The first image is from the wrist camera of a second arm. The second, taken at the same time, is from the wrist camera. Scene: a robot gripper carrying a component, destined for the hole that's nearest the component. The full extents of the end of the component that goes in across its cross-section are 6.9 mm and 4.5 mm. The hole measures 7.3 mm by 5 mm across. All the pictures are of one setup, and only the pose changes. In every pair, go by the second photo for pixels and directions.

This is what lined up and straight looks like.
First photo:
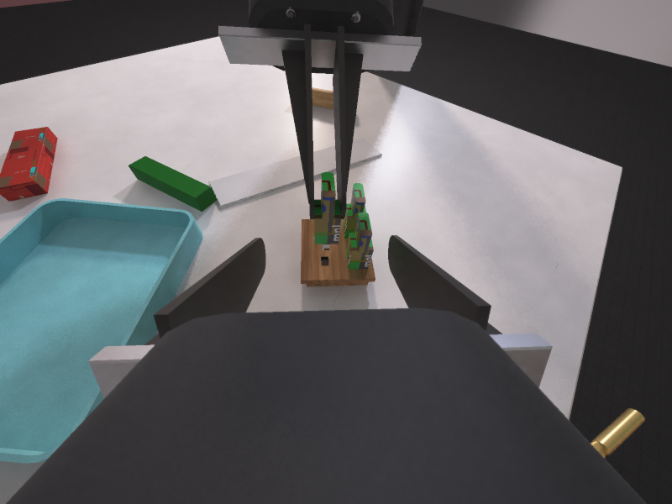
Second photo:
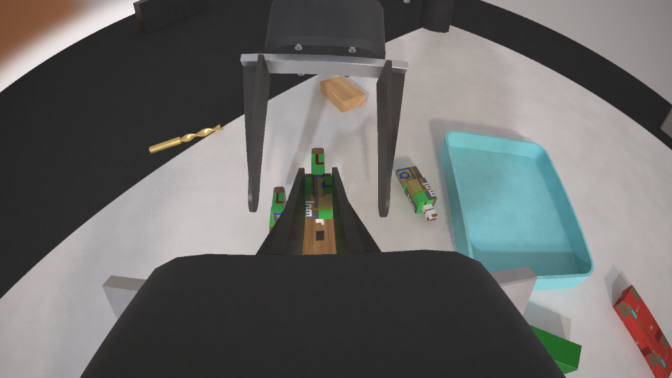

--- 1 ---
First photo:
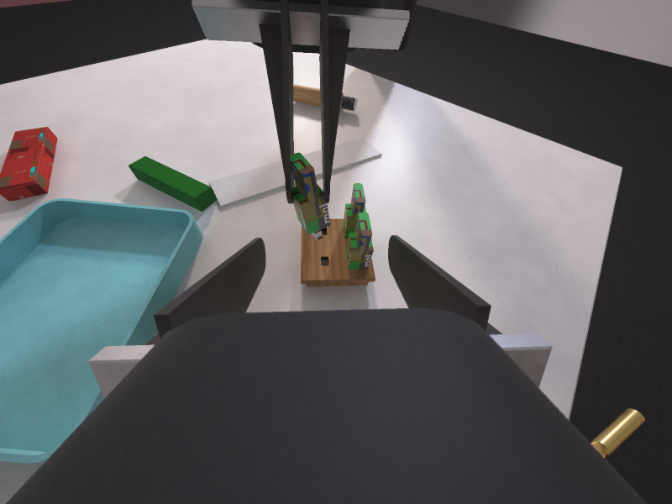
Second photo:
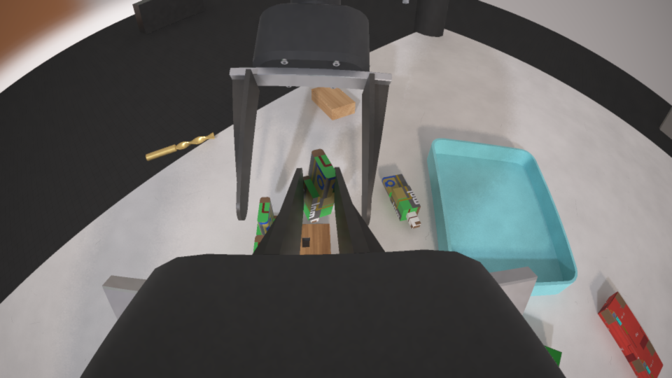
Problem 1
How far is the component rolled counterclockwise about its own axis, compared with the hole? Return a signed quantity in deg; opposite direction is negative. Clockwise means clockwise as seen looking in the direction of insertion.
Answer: 24
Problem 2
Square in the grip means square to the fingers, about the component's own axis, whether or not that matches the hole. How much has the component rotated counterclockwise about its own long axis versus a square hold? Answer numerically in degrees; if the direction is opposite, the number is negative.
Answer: 24
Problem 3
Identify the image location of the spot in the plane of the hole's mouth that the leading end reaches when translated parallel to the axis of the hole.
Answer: [314, 241]
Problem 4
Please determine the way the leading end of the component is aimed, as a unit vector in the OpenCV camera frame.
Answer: [-0.15, 0.61, 0.78]
